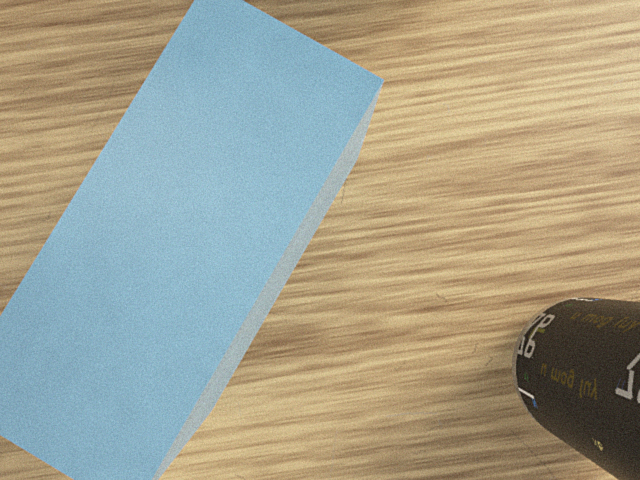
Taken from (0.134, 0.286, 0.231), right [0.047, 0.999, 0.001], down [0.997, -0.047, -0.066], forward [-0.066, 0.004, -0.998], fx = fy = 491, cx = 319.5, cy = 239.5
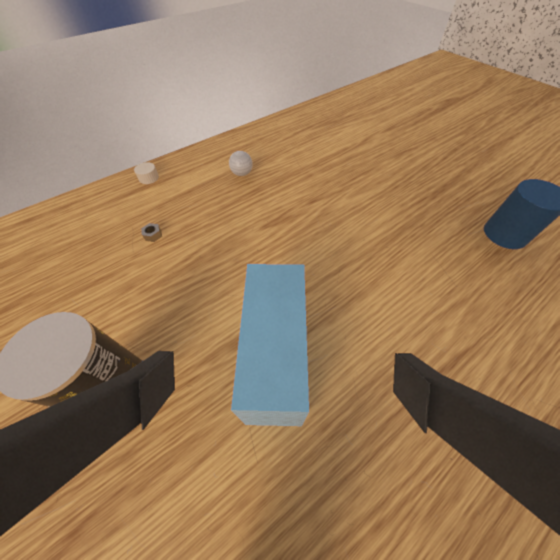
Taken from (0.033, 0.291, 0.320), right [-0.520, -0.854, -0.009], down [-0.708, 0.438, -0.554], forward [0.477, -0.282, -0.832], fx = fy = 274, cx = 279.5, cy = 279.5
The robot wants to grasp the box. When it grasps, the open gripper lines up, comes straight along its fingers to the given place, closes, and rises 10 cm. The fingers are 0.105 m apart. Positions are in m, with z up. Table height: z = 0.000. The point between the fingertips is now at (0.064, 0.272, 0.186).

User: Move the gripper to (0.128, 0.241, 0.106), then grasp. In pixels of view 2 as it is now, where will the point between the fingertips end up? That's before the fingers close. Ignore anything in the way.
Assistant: (274, 313)

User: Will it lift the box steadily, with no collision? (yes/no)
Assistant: no

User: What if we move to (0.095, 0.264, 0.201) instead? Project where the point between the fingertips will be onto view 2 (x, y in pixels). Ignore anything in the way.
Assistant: (264, 300)

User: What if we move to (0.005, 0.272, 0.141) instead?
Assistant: (343, 494)

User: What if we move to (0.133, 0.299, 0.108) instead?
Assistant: (209, 342)

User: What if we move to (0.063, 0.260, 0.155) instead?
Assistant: (301, 377)
